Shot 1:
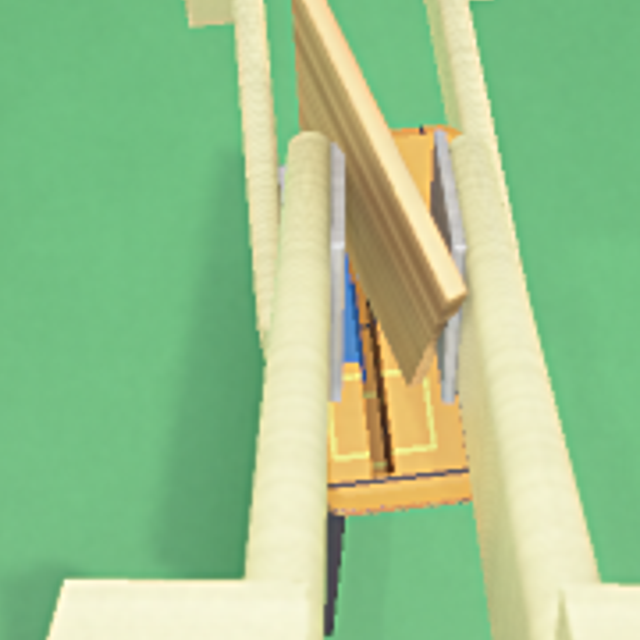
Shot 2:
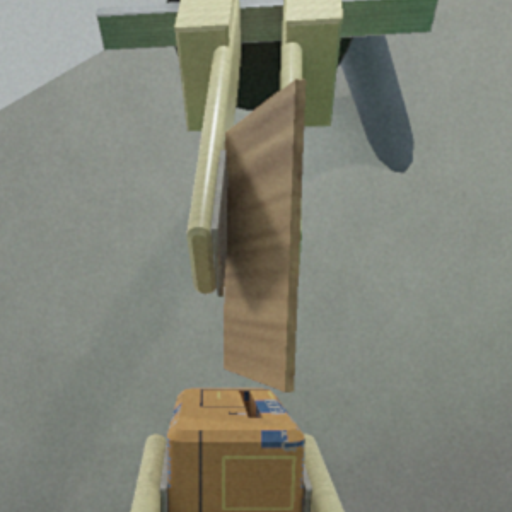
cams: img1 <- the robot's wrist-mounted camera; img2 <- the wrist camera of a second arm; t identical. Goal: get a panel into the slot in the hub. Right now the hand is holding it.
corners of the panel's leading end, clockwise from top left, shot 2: [223, 369], [231, 368], [294, 392], [284, 392]
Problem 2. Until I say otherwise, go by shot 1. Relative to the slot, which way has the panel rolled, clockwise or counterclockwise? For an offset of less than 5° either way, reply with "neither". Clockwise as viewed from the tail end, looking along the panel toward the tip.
counterclockwise
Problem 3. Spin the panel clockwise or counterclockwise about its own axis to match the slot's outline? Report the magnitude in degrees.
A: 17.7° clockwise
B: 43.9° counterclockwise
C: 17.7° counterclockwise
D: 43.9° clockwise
A
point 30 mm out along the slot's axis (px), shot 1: [374, 300]
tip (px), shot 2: [254, 379]
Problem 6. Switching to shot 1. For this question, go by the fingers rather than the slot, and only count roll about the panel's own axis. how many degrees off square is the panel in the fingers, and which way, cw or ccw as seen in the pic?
24.7° ccw
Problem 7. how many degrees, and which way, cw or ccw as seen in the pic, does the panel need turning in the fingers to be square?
24.7° cw
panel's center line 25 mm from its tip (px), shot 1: [364, 221]
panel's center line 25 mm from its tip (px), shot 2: [256, 278]
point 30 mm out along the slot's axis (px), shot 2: [251, 291]
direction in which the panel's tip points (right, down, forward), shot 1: [-0.02, 0.34, 0.94]
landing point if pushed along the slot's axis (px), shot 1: [358, 277]
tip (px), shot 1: [359, 265]
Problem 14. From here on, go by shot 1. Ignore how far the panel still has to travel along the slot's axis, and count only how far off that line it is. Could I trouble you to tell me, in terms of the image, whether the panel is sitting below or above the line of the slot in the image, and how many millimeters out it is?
Above, 10 mm
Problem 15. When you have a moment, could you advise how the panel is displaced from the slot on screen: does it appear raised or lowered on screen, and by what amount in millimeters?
Raised, 10 mm
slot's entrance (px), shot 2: [249, 402]
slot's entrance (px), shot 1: [367, 338]
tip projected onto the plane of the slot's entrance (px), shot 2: [253, 409]
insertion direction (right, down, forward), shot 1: [-0.02, 0.33, 0.94]
